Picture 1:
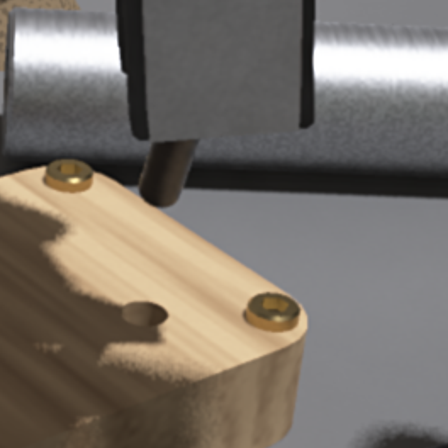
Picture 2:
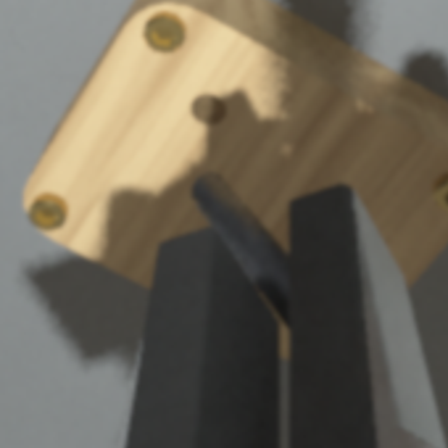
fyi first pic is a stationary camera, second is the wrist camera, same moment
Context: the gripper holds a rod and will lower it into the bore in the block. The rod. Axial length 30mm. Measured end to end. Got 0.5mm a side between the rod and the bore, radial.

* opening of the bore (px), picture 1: [144, 313]
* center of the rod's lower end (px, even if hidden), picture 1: [158, 191]
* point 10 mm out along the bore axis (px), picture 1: [152, 239]
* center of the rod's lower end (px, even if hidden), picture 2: [206, 188]
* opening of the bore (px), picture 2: [208, 109]
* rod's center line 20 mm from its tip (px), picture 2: [269, 265]
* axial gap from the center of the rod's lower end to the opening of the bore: 18 mm
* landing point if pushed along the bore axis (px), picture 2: [223, 105]
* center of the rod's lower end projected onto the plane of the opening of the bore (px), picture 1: [145, 324]

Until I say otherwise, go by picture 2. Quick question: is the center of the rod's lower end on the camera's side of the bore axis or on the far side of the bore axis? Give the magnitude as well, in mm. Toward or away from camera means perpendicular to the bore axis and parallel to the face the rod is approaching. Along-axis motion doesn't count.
camera's side, 1 mm

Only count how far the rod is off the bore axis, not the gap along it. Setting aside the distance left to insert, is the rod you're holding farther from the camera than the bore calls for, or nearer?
Nearer

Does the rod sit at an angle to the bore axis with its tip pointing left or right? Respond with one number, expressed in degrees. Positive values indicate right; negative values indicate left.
-25

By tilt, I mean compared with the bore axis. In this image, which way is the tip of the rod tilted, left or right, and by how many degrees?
Left, 25 degrees

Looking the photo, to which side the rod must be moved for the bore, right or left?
Left

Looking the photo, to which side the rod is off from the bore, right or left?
Right

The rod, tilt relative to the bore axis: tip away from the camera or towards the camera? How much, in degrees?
away, 22 deg

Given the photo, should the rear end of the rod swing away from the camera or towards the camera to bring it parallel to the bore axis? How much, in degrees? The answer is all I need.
away, 22 deg

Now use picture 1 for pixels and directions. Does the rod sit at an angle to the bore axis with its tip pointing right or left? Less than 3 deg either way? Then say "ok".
left
